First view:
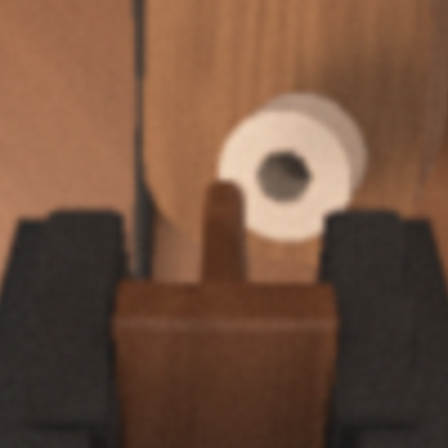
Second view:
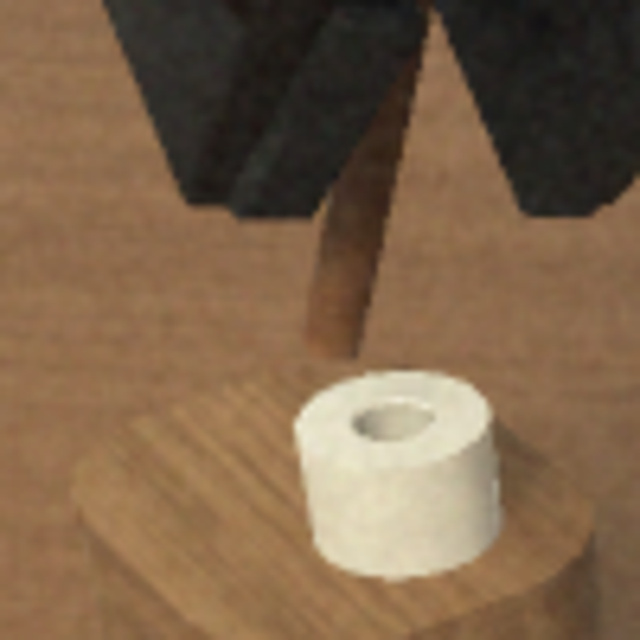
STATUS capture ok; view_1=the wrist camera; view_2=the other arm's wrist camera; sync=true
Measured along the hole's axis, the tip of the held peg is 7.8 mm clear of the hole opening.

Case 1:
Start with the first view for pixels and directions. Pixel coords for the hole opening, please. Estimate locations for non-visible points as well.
(284, 176)

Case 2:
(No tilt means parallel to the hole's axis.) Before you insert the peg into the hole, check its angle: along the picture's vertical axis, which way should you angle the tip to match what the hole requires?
Down

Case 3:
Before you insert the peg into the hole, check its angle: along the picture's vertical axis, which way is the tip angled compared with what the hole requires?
Up

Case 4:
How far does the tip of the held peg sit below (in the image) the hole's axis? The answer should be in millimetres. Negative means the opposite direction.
1

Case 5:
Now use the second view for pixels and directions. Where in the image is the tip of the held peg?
(329, 345)

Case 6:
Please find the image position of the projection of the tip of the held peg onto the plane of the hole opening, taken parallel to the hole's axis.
(344, 441)

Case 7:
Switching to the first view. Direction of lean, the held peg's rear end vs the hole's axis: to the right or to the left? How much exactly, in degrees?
16 deg right

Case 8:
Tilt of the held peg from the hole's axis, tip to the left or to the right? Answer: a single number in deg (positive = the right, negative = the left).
-16

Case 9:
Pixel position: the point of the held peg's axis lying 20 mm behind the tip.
(224, 297)

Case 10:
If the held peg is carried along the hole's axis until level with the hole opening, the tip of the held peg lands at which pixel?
(244, 178)

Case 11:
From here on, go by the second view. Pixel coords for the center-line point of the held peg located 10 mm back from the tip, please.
(355, 220)

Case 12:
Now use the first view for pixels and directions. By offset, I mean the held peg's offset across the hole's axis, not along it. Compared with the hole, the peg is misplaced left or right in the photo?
Left

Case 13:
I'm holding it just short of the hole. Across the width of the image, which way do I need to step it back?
To the right.

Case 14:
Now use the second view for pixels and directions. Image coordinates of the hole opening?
(392, 419)

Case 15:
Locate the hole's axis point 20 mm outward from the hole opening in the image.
(356, 166)

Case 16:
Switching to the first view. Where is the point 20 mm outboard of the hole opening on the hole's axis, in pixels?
(233, 234)

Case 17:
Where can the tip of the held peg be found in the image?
(224, 198)
